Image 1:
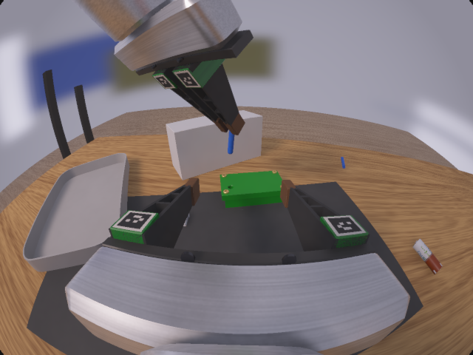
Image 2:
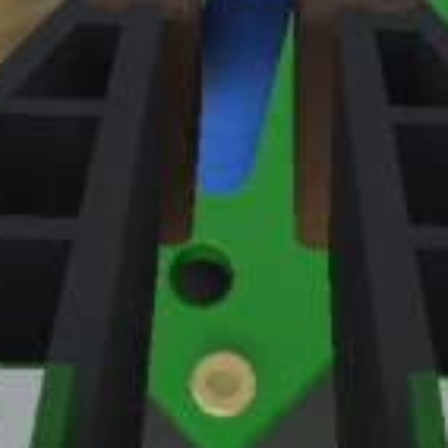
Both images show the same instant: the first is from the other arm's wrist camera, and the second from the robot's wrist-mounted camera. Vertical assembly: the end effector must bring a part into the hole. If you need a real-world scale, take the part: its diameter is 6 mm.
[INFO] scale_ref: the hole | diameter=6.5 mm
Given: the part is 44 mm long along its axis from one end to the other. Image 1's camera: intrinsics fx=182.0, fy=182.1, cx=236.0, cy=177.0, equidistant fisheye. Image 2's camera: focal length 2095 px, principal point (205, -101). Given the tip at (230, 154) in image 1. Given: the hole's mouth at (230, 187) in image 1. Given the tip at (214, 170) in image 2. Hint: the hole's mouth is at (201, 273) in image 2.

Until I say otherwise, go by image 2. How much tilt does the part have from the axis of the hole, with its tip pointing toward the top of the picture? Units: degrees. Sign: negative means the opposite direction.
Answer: -4
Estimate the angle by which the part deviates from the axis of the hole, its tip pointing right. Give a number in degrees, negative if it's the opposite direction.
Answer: -4
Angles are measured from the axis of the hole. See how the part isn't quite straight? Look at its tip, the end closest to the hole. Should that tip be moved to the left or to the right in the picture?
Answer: Right
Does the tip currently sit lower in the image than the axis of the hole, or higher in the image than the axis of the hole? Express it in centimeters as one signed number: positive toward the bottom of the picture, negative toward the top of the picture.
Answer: 0.1
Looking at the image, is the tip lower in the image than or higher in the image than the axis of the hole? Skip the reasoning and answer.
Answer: Lower
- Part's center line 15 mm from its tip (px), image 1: (231, 140)
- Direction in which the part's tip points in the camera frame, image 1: [-0.09, 0.84, 0.53]
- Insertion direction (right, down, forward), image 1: [0.01, 0.84, 0.54]
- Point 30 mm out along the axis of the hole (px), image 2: (196, 199)
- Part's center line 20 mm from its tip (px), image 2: (232, 83)
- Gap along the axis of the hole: 4.4 cm
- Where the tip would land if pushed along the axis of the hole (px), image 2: (218, 285)
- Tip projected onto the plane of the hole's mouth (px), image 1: (231, 187)
